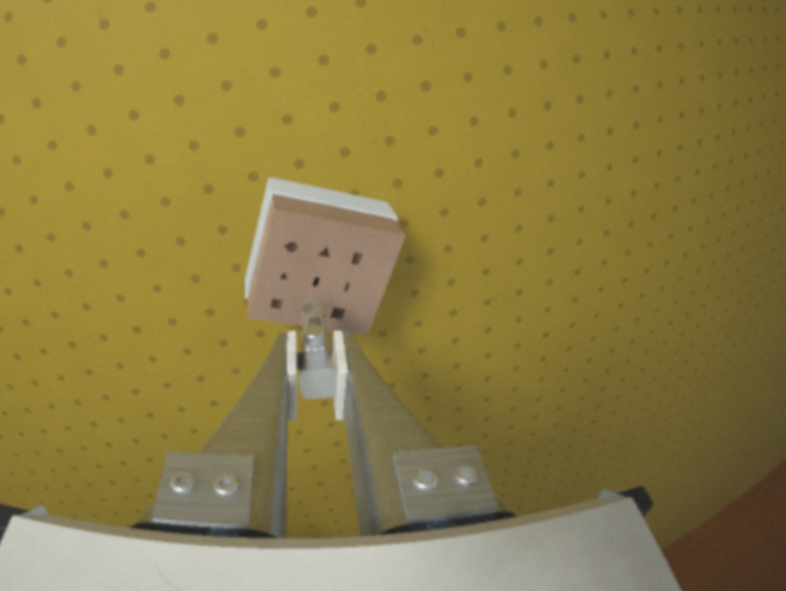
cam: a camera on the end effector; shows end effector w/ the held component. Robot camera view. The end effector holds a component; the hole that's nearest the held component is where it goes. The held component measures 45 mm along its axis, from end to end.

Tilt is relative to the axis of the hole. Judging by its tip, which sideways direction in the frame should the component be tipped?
Left

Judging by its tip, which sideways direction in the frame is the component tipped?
Right

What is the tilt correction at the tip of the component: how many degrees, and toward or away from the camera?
3° toward the camera

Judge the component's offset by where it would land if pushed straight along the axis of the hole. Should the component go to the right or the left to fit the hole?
It should go to the right.

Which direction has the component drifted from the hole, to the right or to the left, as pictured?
It has drifted to the left.
